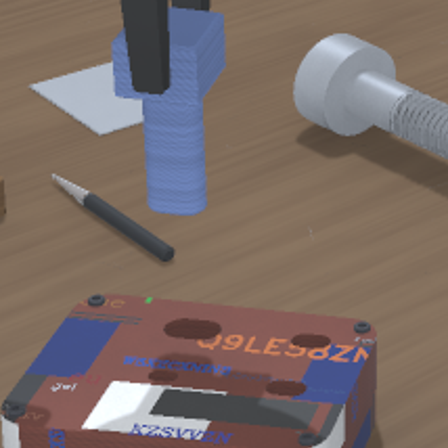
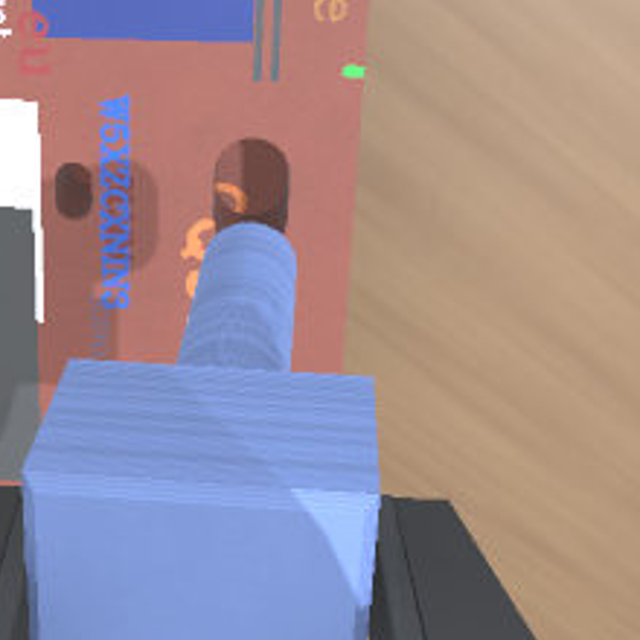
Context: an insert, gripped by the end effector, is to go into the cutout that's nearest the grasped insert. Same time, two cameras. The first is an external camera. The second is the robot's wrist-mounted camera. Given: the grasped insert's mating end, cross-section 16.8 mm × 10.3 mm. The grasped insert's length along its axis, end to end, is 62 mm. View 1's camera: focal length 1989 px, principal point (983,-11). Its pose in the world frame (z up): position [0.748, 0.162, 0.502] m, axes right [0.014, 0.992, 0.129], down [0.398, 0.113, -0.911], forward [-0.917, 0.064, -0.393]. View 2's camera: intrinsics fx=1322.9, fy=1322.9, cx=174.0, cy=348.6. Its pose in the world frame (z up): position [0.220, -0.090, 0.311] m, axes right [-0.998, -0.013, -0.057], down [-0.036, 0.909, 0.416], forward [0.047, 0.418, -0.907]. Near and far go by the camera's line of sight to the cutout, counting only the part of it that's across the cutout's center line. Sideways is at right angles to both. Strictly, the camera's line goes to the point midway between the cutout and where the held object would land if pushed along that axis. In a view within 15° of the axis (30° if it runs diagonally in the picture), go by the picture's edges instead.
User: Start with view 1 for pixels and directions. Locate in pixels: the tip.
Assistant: (177,206)

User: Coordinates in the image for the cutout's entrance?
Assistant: (192,329)

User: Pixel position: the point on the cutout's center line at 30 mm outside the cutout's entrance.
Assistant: (190,246)

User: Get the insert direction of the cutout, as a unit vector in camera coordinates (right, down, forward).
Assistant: [-0.13, 0.91, 0.39]

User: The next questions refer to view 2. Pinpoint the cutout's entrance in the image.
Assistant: (251,196)

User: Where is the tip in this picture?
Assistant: (248,291)

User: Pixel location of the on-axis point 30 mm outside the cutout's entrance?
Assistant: (249,274)

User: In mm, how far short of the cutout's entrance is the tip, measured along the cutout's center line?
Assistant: 43.8 mm

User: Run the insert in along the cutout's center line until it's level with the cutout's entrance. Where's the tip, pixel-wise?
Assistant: (250,174)

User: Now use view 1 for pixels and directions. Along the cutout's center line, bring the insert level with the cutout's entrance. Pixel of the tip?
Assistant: (181,328)

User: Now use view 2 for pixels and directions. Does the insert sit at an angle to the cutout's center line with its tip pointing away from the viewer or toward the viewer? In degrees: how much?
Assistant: Toward, 0.3°

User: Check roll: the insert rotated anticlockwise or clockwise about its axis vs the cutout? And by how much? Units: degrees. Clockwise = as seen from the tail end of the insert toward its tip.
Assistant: 0.0°

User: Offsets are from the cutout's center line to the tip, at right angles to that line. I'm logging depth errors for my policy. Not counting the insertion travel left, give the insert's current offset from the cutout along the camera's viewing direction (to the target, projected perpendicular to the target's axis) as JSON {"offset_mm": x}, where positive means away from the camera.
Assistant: {"offset_mm": -3.3}

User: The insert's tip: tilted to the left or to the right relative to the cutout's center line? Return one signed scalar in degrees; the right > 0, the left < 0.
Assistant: +3.1

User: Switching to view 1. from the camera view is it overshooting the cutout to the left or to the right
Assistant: to the left
